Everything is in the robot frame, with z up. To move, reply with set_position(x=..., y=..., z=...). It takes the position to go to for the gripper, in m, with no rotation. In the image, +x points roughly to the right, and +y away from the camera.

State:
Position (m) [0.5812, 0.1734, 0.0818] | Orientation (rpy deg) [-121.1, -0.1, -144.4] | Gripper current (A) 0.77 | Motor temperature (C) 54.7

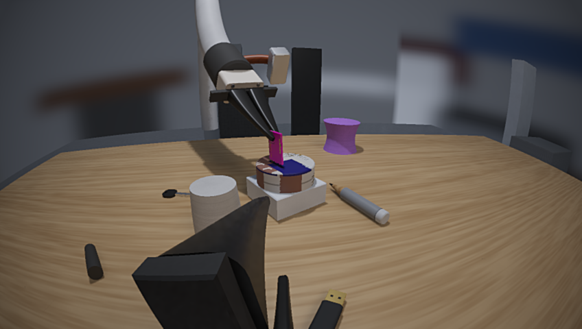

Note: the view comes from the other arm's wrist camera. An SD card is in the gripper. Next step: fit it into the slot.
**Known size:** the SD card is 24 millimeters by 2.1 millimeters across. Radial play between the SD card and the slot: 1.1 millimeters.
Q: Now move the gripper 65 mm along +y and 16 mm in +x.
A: set_position(x=0.5972, y=0.2384, z=0.0818)

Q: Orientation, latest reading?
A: [-121.1, -0.1, -144.4]
